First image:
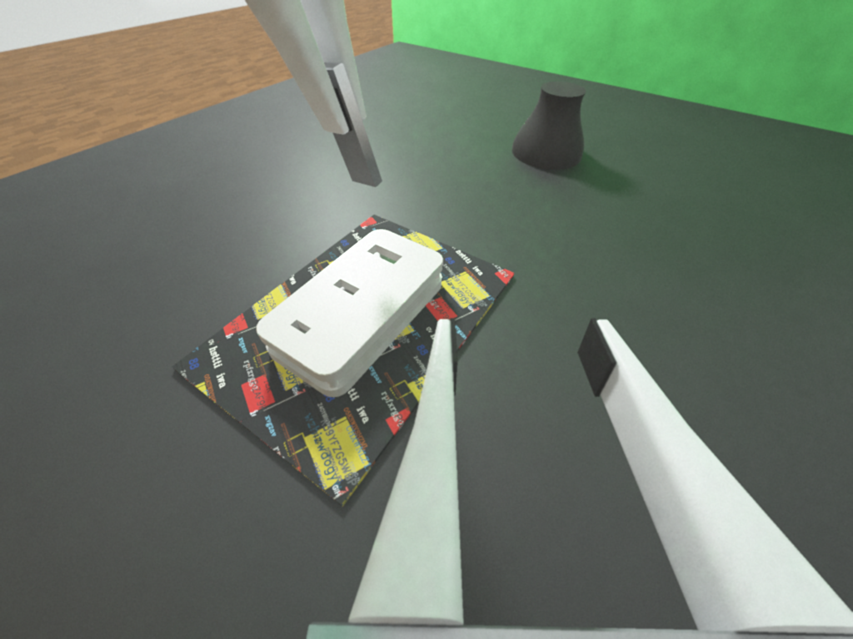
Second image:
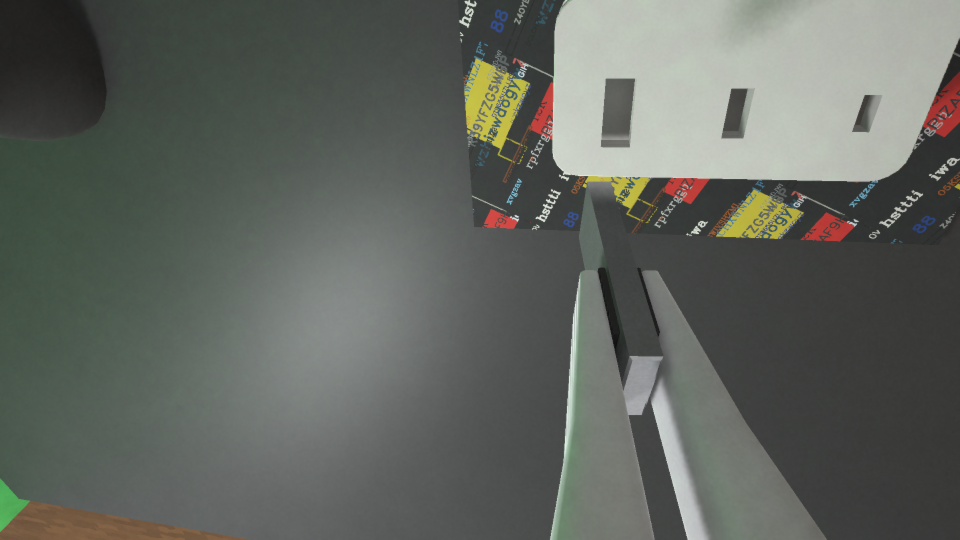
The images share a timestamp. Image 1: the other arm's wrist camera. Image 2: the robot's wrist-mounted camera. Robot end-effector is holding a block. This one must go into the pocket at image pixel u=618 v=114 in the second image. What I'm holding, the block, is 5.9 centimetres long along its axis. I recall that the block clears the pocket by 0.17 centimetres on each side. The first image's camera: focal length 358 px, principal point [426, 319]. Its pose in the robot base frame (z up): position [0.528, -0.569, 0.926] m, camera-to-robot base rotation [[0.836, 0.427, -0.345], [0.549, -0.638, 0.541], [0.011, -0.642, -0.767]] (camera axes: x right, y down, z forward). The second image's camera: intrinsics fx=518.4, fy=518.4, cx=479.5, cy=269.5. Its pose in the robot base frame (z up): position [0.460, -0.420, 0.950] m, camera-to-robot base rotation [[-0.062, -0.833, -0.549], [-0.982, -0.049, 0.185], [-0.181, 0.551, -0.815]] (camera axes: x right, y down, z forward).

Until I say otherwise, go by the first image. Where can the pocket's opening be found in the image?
[384, 253]
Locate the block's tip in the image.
[367, 181]
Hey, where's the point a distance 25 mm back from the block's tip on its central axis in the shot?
[351, 139]
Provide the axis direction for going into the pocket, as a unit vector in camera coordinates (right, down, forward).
[-0.01, 0.64, 0.77]
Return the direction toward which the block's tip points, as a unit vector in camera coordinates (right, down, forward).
[0.20, 0.60, 0.78]
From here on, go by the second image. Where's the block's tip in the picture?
[593, 209]
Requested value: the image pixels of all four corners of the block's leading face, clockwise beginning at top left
[588, 181], [607, 181], [598, 235], [580, 235]
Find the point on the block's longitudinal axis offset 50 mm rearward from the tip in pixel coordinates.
[628, 351]
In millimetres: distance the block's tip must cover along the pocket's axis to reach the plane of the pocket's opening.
43 mm
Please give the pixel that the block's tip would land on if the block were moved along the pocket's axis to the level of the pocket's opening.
[593, 153]
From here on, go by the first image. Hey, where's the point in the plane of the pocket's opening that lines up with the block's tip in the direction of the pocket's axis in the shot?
[374, 240]
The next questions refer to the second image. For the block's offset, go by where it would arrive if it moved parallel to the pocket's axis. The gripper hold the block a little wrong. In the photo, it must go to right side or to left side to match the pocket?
Right side
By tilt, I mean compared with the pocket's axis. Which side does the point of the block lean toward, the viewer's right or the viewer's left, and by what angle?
The viewer's left, 7.5°
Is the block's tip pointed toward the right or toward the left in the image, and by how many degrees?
Toward the left, 7.5°
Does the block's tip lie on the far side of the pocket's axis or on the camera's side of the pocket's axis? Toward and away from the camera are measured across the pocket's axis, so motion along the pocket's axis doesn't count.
far side
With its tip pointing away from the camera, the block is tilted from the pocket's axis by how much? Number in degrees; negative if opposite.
-10.1
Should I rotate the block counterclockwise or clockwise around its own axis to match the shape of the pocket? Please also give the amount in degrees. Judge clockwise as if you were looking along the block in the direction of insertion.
counterclockwise, 3.3 degrees
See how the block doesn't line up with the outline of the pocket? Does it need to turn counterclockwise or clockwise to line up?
counterclockwise
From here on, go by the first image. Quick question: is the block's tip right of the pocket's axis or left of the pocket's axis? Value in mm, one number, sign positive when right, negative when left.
-5
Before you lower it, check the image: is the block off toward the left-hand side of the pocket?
Yes
